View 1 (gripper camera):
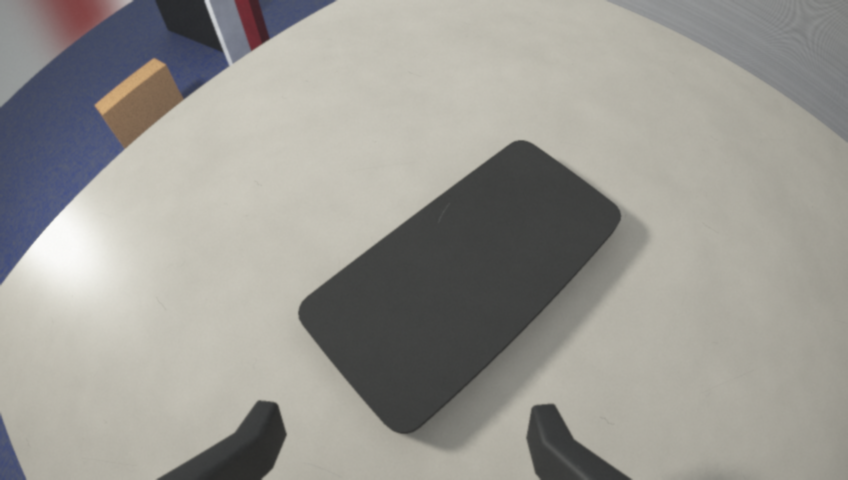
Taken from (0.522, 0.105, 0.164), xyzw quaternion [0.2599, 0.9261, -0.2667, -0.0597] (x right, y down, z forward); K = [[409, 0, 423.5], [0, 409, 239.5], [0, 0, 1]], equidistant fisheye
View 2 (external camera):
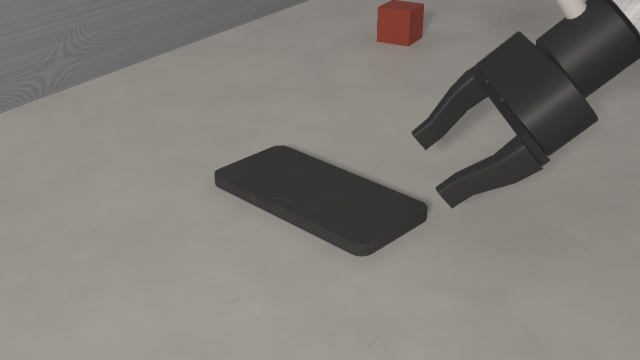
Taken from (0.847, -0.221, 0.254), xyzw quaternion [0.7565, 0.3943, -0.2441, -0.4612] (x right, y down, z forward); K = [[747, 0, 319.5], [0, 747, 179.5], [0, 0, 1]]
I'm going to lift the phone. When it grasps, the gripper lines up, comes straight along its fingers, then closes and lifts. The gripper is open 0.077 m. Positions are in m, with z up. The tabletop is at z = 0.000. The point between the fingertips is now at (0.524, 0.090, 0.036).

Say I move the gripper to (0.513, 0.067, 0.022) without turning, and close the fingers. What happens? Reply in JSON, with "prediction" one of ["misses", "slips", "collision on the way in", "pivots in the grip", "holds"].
{"prediction": "misses"}

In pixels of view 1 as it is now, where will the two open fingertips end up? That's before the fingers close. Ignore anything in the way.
(297, 357) and (507, 358)
